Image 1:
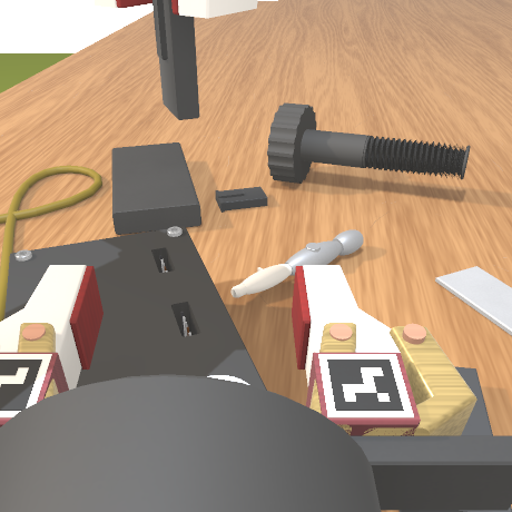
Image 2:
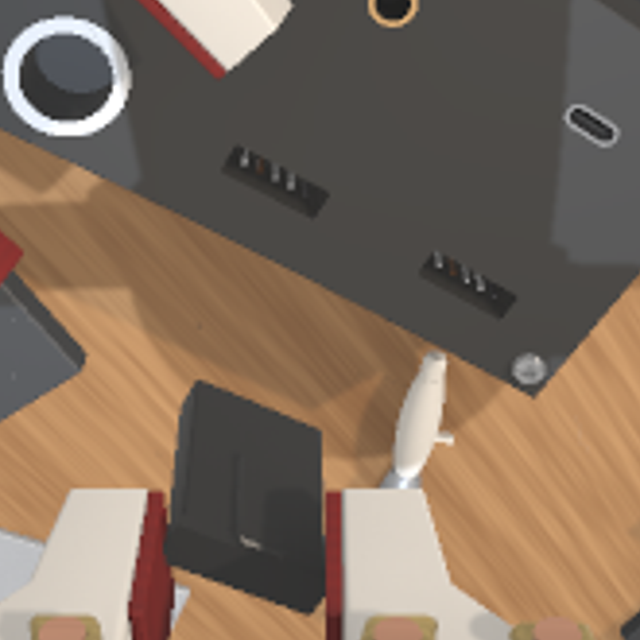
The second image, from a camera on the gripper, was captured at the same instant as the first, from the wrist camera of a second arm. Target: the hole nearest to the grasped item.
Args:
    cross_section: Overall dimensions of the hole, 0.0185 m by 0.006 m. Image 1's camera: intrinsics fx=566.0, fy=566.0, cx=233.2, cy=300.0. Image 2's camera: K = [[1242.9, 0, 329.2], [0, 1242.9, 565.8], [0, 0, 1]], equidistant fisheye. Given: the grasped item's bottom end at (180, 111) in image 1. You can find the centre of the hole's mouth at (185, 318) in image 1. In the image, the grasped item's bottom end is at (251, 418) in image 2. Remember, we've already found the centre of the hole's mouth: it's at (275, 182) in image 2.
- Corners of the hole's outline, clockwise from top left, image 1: (170, 304), (188, 301), (201, 333), (182, 337)
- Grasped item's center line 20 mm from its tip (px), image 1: (174, 24)
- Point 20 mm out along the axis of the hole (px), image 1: (180, 263)
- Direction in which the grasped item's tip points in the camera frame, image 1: [0.03, 0.85, 0.53]
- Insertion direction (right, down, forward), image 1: [0.03, 0.83, 0.56]
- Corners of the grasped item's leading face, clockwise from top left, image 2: (197, 376), (322, 429), (302, 458), (179, 407)
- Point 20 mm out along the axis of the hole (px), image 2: (271, 235)
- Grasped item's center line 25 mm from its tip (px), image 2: (246, 551)
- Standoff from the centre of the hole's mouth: 63.9 mm
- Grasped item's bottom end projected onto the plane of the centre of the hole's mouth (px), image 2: (267, 202)
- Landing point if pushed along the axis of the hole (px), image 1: (197, 314)
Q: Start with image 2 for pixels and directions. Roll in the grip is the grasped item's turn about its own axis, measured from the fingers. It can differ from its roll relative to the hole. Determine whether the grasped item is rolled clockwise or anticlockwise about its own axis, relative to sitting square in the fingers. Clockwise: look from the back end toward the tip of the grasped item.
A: Clockwise
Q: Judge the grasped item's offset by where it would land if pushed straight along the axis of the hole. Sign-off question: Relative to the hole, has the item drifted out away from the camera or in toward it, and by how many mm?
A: Out away from the camera, 4.0 mm
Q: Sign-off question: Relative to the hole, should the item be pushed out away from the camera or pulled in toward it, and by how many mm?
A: In toward the camera, 4.0 mm
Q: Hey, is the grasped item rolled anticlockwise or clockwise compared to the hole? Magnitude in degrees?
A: Anticlockwise, 2°
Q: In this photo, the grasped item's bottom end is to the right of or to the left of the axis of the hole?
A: Left
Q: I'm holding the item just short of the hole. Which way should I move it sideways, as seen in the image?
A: Right.
